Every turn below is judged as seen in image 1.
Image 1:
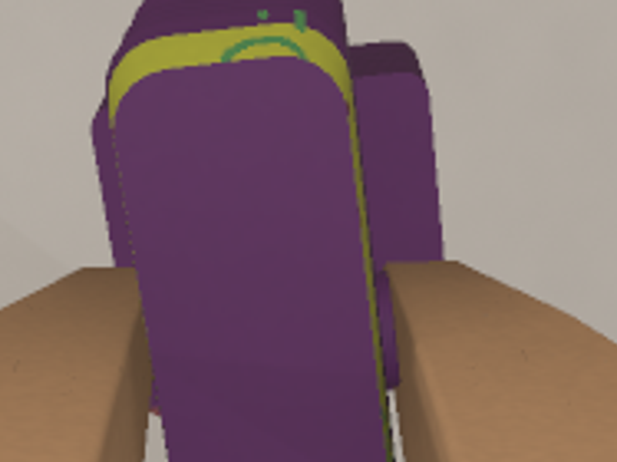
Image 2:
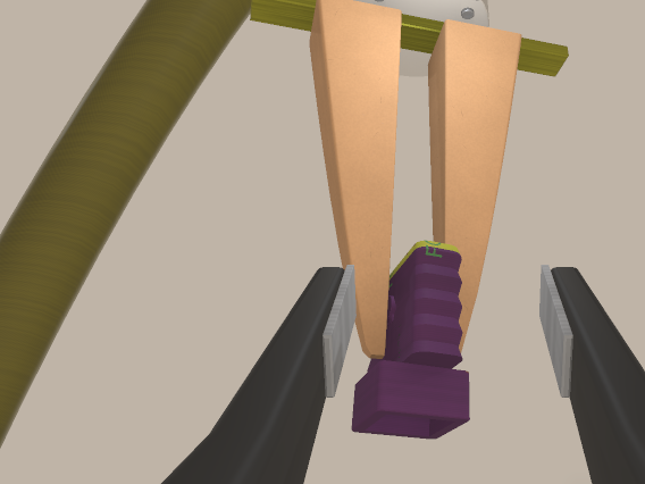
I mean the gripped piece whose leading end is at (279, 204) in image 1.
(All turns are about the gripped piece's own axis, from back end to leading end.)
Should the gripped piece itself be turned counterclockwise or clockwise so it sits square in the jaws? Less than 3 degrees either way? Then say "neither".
Clockwise
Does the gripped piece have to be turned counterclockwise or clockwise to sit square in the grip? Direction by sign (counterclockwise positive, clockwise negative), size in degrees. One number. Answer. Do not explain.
-6
